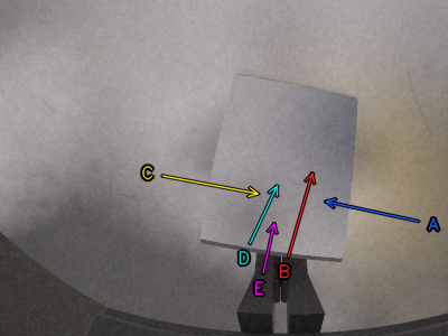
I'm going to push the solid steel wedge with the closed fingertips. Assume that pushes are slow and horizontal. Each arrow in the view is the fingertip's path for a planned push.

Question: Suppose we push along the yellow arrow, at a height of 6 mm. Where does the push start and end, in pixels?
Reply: From [162, 175] to [257, 193]

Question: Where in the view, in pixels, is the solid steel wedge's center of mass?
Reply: [281, 171]

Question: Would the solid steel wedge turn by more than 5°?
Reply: Yes
